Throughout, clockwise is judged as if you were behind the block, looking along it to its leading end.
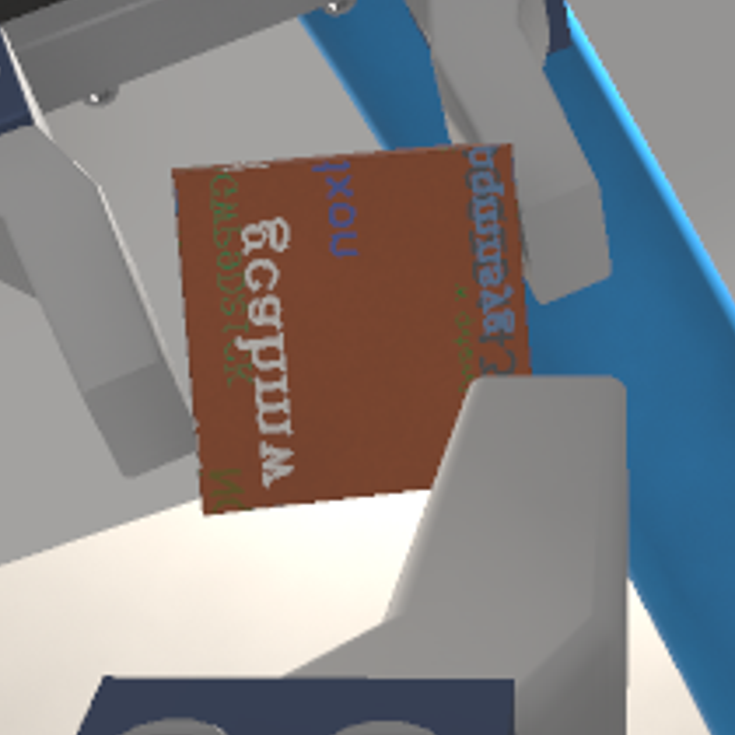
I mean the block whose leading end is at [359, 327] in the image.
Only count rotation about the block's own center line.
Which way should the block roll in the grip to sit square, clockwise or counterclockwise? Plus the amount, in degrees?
clockwise, 17 degrees
